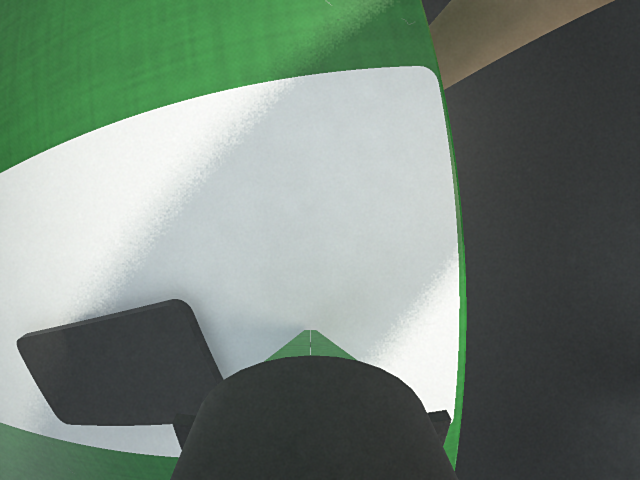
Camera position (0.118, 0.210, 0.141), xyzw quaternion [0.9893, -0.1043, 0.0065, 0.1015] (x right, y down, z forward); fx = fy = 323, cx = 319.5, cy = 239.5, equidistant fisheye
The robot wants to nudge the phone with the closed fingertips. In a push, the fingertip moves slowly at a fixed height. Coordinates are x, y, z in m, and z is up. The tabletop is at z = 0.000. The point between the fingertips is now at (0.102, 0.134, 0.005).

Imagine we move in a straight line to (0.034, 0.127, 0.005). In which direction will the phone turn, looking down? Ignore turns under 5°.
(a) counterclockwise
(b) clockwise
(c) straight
c
